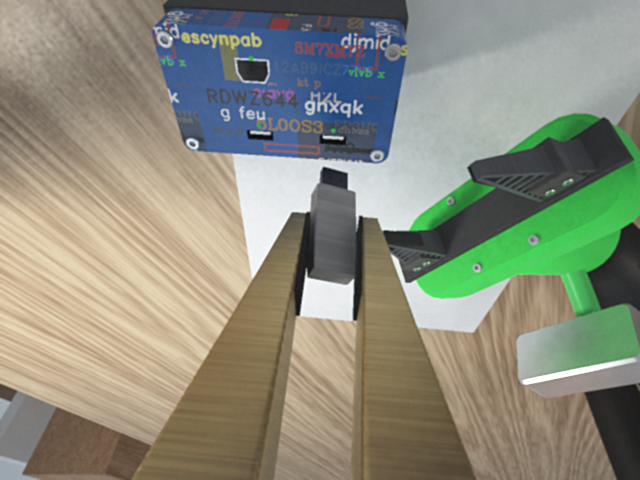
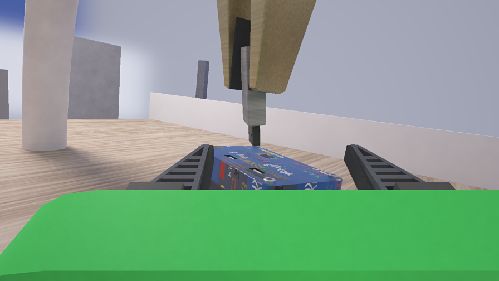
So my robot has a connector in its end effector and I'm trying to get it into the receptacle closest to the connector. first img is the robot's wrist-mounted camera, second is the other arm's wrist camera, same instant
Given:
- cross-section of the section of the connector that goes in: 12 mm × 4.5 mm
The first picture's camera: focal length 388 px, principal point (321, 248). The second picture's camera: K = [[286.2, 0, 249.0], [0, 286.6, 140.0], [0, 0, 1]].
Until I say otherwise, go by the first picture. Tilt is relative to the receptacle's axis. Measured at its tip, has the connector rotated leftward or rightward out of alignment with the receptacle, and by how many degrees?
Leftward, 3°

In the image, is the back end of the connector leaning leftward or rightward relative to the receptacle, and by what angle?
Rightward, 3°

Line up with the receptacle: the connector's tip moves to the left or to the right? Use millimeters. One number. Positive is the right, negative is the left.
-2.1

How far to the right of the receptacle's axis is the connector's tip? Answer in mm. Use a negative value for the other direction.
2.1

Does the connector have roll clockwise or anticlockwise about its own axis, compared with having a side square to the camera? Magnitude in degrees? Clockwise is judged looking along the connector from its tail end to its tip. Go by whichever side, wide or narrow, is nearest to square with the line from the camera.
clockwise, 20°

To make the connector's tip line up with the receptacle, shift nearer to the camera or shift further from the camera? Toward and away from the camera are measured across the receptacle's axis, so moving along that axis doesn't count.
nearer

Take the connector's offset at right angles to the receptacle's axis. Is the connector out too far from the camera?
Yes

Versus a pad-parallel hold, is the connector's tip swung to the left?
yes

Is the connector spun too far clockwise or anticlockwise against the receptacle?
clockwise

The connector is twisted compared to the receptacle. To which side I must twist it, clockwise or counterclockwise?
Counterclockwise

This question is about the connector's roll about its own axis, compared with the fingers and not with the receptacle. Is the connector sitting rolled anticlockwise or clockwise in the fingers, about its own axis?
clockwise

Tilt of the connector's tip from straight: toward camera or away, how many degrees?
Toward, 11°

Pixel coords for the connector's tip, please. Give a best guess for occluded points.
(333, 172)

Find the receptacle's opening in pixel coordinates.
(332, 140)

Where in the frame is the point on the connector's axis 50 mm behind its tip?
(331, 270)

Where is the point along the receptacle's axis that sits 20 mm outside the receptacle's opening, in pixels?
(329, 166)

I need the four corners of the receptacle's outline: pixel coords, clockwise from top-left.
(319, 134), (346, 136), (345, 145), (319, 143)

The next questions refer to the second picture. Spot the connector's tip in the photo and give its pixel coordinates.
(254, 142)

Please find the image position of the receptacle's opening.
(257, 170)

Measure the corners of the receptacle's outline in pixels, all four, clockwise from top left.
(248, 168), (255, 167), (266, 173), (259, 173)

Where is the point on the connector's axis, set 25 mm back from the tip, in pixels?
(253, 99)

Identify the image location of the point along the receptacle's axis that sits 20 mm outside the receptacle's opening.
(260, 137)

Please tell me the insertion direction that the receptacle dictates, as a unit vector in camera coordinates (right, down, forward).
[-0.11, 0.98, 0.15]

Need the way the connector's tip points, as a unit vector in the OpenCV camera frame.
[0.03, 0.96, 0.29]

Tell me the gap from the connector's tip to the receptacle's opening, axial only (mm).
17.3 mm

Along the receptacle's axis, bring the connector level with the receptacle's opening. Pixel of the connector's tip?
(251, 171)

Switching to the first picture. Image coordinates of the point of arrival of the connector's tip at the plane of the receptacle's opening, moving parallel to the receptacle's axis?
(336, 149)
